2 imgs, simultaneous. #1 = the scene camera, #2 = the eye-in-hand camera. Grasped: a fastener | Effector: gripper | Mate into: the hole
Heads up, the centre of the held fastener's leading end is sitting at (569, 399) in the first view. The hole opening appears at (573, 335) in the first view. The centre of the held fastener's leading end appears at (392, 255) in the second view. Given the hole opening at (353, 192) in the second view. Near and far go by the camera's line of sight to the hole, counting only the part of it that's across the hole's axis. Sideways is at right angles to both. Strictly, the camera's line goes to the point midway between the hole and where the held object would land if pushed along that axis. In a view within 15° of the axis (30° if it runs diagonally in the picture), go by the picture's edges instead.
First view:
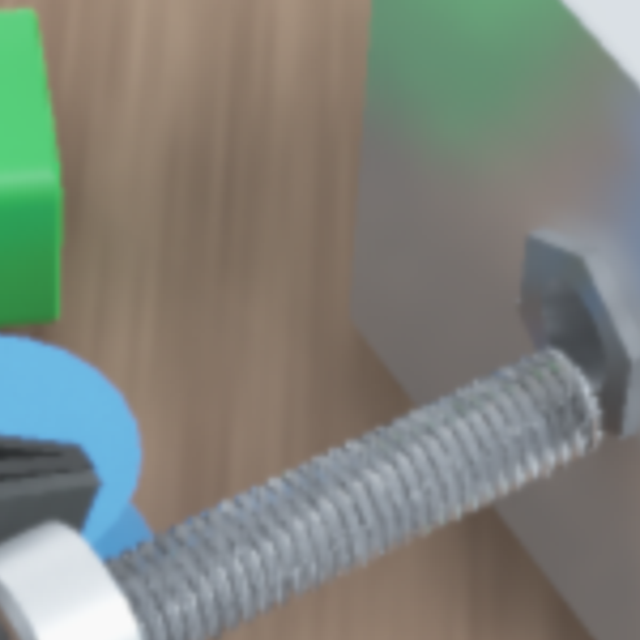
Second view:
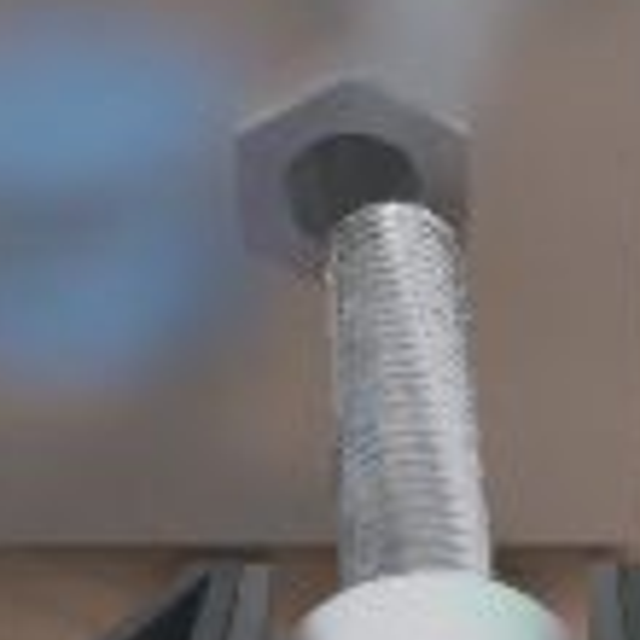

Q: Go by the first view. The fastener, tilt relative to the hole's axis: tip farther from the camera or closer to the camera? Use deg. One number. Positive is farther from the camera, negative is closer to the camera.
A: 2
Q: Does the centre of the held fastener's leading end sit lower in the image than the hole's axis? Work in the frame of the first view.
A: Yes
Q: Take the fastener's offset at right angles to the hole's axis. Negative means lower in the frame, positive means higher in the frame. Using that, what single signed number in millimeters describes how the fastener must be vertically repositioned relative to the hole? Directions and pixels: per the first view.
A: +4.9 mm
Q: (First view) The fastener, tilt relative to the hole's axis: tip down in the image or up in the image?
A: Up
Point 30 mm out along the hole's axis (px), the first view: (272, 458)
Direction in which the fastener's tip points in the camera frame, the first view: [0.83, -0.29, 0.48]
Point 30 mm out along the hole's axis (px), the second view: (336, 438)
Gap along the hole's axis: 1.9 mm
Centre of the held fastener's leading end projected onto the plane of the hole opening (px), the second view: (393, 241)
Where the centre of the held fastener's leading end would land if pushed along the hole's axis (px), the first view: (587, 391)
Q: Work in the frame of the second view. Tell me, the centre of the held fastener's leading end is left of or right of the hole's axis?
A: Right
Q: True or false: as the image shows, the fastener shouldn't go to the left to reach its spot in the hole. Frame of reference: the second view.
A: False
